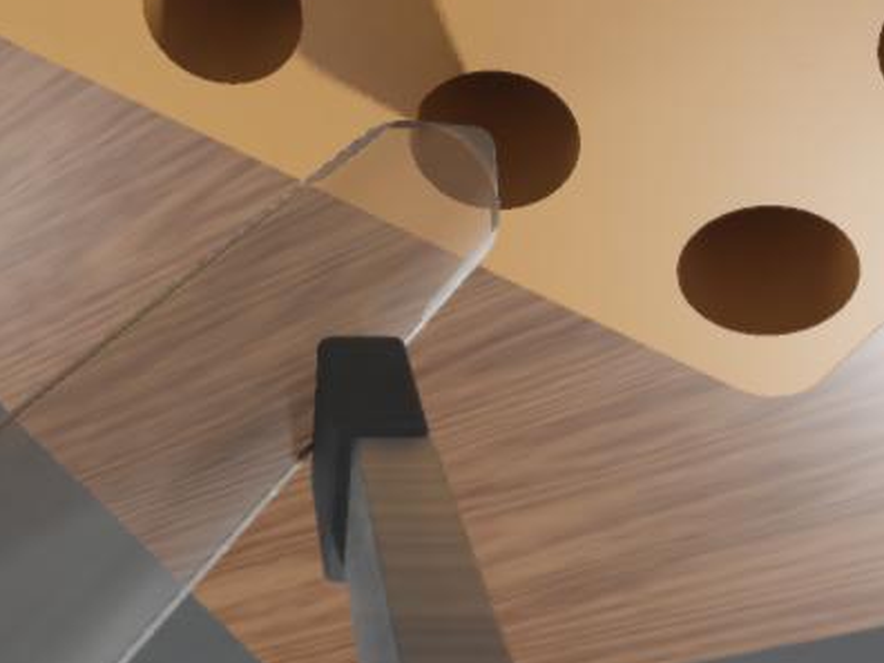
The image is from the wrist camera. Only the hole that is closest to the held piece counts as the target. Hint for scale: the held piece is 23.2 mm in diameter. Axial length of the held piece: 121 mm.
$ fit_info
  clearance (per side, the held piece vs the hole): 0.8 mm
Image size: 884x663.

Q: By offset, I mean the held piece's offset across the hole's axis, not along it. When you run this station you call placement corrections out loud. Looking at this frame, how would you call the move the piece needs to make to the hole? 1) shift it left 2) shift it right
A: 2

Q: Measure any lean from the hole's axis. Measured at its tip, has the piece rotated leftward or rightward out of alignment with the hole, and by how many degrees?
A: Rightward, 18°

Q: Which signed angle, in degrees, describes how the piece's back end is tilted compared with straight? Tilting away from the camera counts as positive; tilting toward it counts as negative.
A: -8°

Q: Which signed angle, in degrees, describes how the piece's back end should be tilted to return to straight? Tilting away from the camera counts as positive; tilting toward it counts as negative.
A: +8°

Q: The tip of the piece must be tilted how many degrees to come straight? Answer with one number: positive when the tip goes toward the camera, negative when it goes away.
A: +8°
